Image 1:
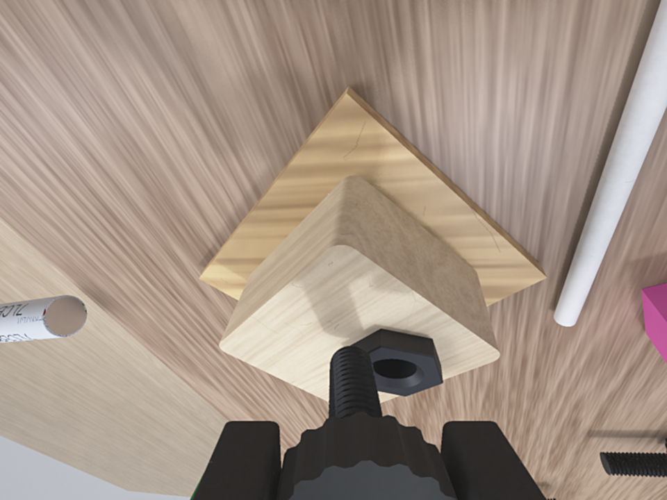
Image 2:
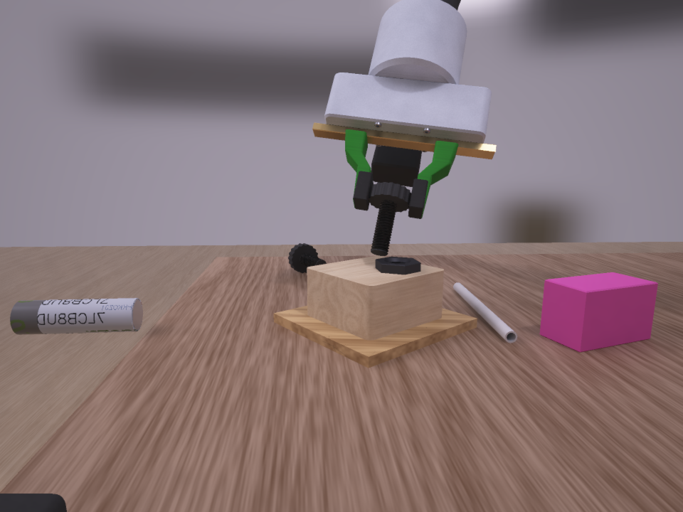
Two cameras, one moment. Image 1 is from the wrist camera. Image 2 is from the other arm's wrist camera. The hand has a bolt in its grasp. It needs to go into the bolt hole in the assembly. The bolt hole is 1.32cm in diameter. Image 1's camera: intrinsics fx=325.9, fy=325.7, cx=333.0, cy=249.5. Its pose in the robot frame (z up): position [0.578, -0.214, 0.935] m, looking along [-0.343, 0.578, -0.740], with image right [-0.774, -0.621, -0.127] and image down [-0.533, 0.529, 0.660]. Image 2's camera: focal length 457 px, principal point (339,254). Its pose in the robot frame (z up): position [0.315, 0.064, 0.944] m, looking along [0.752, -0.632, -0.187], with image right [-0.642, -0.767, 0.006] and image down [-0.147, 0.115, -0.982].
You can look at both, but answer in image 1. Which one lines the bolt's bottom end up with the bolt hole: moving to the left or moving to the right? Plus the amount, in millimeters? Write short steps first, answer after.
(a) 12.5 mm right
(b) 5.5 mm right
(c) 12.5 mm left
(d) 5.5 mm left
Leading end at (350,363), bolt hole at (394,374)
Gap along the axis ≈ 2.8 mm
Pushed straight in, it lands at (351,354)
Its miss has a component of 43.5 px to the left
Scale that way ≈ 3.47 px/mm
Offset = 43.5 / 3.47 = 12.5 mm
Answer: a
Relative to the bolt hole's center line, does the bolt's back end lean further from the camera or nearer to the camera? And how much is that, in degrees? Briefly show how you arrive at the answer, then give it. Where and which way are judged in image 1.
If it were straight, the bolt would be seen about 61° from end-on
It's seen about 32° from end-on
Its back end leans 61 - 32 = 29° nearer to the camera, so its leading end points further from the camera
Answer: Nearer, 29°
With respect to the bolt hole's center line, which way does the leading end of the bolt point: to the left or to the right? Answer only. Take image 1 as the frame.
Left
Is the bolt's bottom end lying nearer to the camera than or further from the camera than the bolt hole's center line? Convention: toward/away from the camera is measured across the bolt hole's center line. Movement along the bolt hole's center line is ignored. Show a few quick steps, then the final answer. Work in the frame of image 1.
Image 1: leading end at (350,363), bolt hole at (394,374)
Image 2: leading end at (379,253), bolt hole at (397,260)
Let g be the gap along the axis, d the offset away from image 1's camera, and s the offset to the right in image 1
s ≈ -12.5 mm
In image 1 it looks -2.1 mm out along the axis: 0.88 g + 0.47 d + 0.03 s = -2.1
In image 2 it looks 4.6 mm out along the axis: 0.98 g - 0.2 d = 4.6
Solving: g = 2.9 mm, d = -9.0 mm
Answer: Nearer
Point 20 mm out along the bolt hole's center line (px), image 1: (395,449)
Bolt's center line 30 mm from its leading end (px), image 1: (359,454)
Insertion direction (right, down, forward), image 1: [0.13, -0.66, 0.74]
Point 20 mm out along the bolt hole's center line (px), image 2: (398,229)
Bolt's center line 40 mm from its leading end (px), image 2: (389,198)
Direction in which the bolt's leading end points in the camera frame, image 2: [-0.21, 0.94, -0.28]
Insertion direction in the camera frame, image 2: [-0.01, 0.98, 0.19]
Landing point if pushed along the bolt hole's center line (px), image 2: (378,257)
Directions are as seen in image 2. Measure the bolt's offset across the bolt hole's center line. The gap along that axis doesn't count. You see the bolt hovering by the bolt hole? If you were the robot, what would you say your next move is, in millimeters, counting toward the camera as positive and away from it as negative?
+9.3 mm
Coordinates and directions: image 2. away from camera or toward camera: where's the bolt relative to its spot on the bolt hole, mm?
away from camera, 9.3 mm
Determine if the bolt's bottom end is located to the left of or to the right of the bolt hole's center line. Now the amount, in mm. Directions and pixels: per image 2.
Left, 12.3 mm
